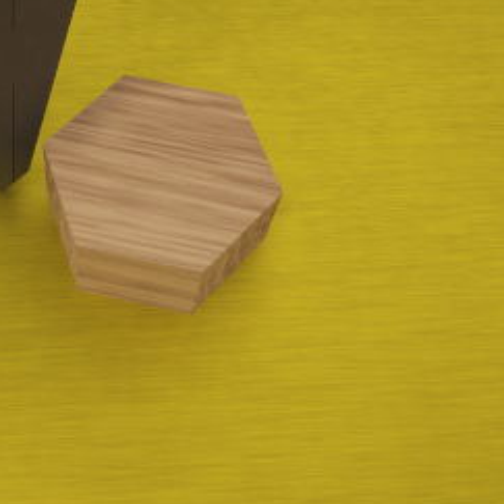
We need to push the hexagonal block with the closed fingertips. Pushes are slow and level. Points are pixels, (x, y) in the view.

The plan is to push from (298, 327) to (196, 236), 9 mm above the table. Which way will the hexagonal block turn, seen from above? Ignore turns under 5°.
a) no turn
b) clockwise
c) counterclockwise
a
